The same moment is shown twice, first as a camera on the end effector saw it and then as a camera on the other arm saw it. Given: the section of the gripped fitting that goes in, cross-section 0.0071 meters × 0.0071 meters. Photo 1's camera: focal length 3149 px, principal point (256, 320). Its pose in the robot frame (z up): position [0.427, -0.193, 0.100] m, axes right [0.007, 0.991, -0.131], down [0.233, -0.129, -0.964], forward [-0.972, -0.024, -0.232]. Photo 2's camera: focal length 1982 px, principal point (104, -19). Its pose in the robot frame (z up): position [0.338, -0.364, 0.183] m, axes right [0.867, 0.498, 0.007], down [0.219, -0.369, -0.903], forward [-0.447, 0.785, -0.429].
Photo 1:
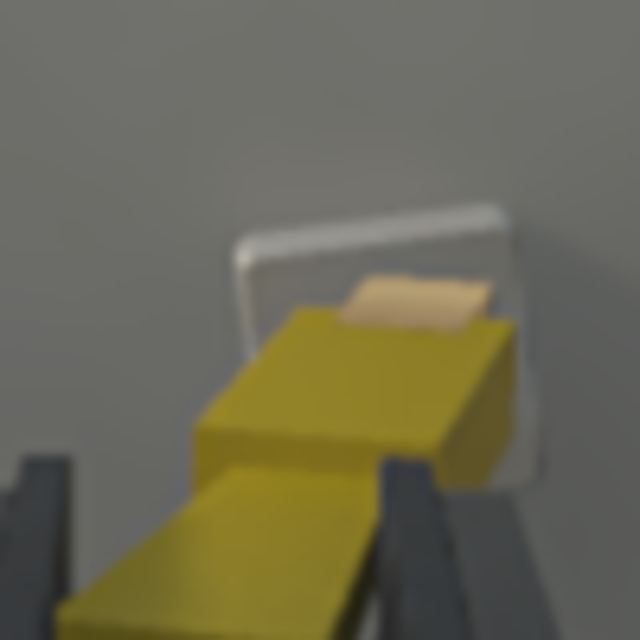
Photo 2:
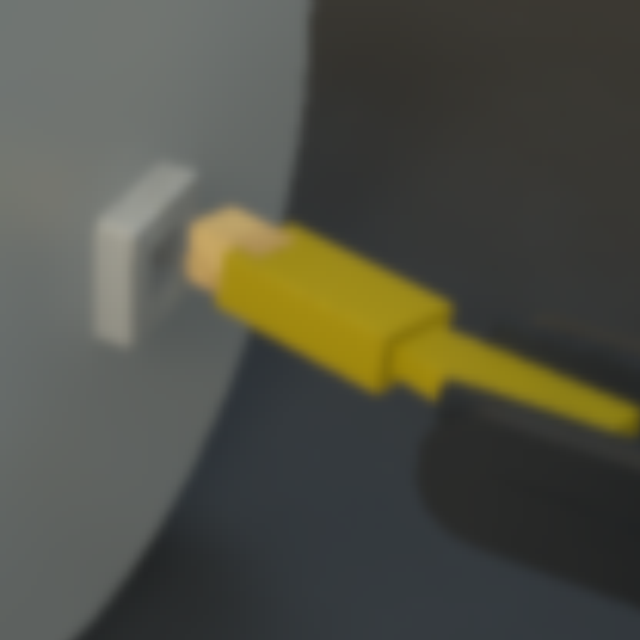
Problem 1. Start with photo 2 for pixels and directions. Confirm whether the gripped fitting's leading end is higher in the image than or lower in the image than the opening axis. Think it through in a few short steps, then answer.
Tip at (208, 240), opening at (165, 260)
Gap along the axis ≈ 4.3 mm
Pushed straight in, it lands at (175, 230)
Its miss has a component of 31.3 px up in the image
Scale that way ≈ 8.56 px/mm
Offset = 31.3 / 8.56 = 3.7 mm
Answer: higher
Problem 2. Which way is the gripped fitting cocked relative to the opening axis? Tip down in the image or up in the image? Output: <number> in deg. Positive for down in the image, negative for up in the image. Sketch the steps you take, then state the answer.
Tip at (208, 240)
30 mm back along its center line: (417, 350)
If it were straight, that would be at (451, 316)
The difference has a component of 42.2 px down in the image
At about 9.27 px/mm, that's 42.2 / 9.27 = 4.6 mm
Its back end leans asin(4.6 / 30) = 9° that way, so its tip points up in the image
Answer: -9
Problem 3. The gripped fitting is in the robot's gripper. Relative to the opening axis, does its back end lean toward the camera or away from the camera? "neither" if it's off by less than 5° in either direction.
toward
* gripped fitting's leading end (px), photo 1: (430, 339)
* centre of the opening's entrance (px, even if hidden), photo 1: (392, 372)
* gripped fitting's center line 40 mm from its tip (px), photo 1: (261, 574)
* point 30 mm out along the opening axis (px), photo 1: (421, 523)
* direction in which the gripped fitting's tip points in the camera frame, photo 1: [0.24, -0.26, 0.93]
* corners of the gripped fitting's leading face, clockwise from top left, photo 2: (192, 221), (232, 206), (224, 259), (184, 276)
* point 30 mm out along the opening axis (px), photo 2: (404, 336)
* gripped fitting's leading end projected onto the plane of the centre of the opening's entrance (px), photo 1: (426, 321)
